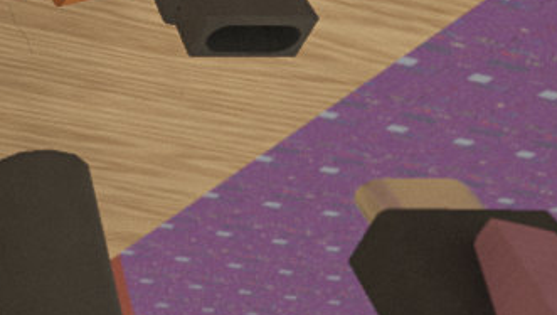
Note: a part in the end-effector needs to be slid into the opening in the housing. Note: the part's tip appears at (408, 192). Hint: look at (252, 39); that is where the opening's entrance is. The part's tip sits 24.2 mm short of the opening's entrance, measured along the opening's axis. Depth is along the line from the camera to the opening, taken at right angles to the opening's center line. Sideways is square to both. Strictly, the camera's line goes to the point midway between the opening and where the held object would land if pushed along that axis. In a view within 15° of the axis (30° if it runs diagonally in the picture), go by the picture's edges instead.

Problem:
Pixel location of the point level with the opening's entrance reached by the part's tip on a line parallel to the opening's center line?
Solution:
(312, 40)
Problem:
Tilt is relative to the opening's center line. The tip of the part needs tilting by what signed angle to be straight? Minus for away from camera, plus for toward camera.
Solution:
+8°
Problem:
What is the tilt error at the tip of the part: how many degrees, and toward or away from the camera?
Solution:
8° away from the camera
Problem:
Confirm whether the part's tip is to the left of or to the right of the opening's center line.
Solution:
right
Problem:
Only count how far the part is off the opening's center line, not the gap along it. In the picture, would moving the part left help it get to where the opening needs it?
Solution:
Yes
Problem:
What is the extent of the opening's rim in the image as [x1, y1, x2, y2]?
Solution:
[205, 25, 300, 52]
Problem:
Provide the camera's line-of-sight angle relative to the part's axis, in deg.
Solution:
59 degrees
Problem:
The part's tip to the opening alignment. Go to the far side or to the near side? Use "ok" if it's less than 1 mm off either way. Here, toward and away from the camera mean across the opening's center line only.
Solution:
near side
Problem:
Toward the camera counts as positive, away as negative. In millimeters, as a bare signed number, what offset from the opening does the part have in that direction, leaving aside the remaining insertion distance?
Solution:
-5.6
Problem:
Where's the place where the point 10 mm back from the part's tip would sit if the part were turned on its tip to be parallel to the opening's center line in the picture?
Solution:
(463, 279)
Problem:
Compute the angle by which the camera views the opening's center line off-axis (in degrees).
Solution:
53 degrees
